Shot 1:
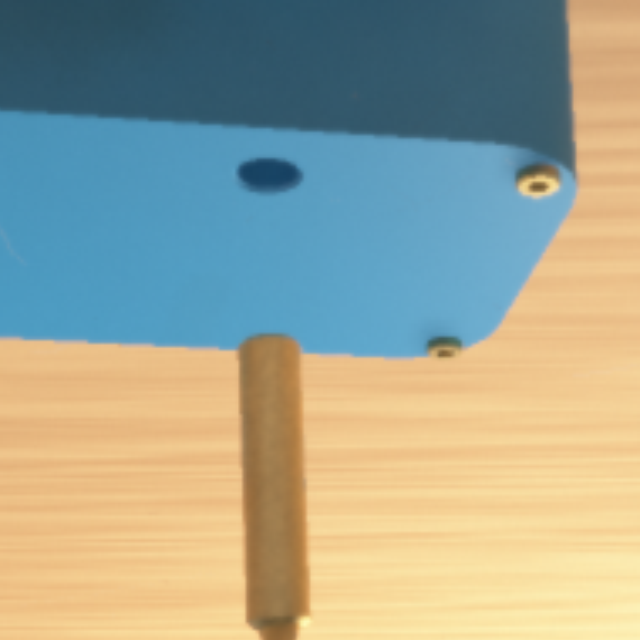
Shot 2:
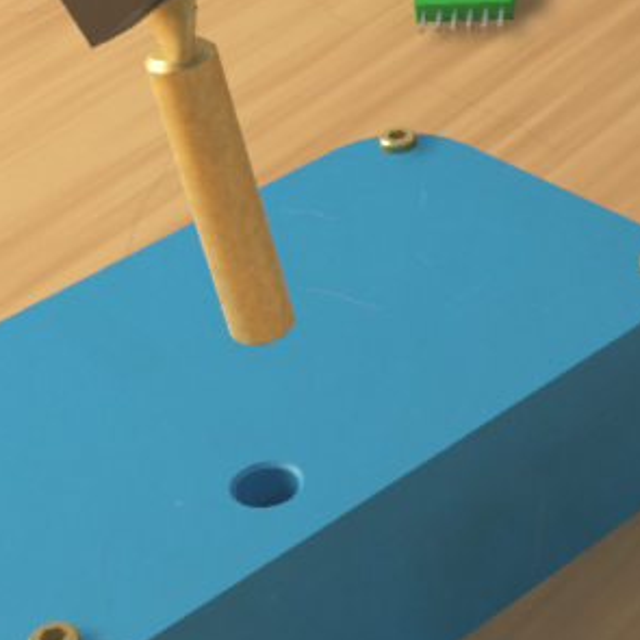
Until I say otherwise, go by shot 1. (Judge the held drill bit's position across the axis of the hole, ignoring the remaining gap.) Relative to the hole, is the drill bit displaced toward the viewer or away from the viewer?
Toward the viewer
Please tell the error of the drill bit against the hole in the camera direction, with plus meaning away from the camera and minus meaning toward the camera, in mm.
-4.3 mm
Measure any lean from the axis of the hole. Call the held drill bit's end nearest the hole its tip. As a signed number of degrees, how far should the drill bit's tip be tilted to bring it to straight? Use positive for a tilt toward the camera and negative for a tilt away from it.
-6°
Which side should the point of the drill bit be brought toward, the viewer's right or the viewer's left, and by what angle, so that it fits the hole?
The viewer's right, 2°
